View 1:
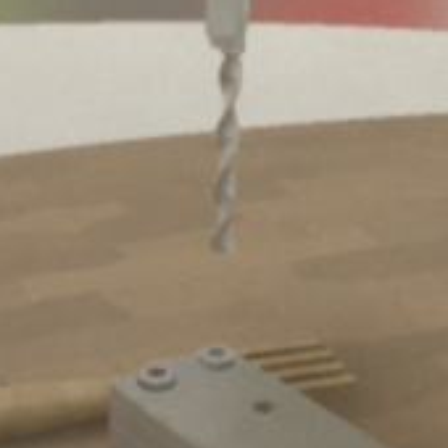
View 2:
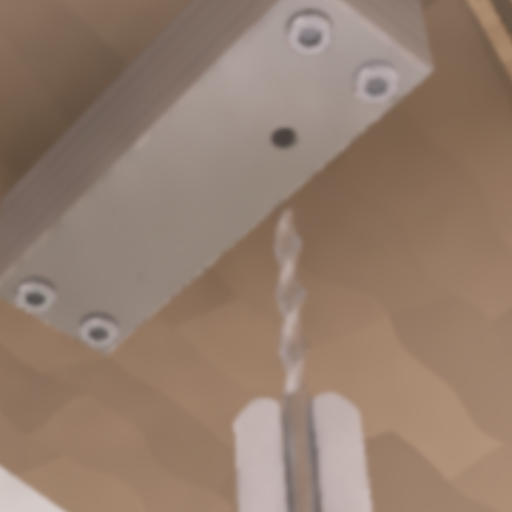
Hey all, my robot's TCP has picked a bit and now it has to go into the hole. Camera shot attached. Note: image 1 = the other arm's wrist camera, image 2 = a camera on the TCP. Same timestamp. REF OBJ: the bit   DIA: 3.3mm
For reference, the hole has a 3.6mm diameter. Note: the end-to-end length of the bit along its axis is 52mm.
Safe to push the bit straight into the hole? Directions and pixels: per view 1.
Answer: No. Shift the bit 7.8 mm right. Then push it straight in.
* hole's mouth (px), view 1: x=265, y=406
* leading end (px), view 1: x=221, y=250
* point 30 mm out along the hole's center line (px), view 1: x=277, y=223
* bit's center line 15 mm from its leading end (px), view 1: x=226, y=151
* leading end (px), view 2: x=287, y=218
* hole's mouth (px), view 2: x=283, y=139
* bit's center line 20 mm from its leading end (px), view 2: x=294, y=338
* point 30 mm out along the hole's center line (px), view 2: x=293, y=291
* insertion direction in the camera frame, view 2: [0.00, -0.71, 0.70]
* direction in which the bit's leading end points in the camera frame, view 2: [0.00, -0.71, 0.70]
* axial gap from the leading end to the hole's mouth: 25.2 mm
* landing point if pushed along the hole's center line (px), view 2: x=279, y=93
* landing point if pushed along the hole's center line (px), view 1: x=215, y=402
